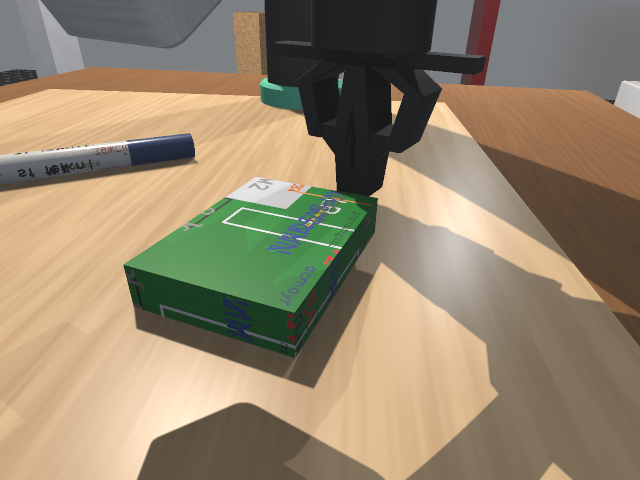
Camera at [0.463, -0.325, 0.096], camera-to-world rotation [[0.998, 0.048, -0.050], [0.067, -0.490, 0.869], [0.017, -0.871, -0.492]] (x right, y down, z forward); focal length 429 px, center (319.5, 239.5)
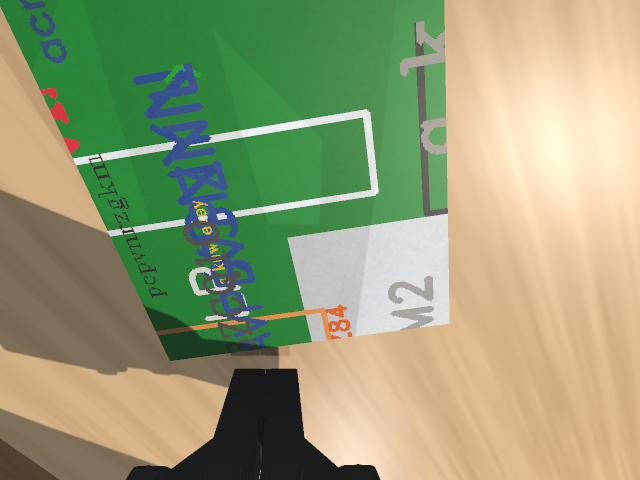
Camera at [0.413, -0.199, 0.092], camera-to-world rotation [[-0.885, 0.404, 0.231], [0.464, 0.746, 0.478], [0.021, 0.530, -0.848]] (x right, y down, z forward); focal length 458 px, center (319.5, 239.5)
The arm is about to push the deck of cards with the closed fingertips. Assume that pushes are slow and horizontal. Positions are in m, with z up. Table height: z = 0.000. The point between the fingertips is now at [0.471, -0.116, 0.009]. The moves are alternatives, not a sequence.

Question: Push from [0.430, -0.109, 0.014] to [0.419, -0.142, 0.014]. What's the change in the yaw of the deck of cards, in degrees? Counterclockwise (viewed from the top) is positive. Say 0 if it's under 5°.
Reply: 13

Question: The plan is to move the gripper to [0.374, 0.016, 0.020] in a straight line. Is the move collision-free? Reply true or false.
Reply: true

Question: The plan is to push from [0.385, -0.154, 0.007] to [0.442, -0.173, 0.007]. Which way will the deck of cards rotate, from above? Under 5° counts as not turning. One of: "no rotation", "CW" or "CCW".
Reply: CW

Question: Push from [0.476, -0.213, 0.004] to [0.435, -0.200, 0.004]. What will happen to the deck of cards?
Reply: It slides, and turns clockwise by about 25° (seen from above).

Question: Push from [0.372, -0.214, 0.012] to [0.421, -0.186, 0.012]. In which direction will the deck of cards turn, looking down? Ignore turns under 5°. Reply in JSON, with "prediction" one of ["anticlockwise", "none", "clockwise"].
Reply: {"prediction": "anticlockwise"}

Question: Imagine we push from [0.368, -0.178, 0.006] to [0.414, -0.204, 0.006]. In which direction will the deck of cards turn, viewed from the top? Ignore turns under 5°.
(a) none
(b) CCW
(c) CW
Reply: b
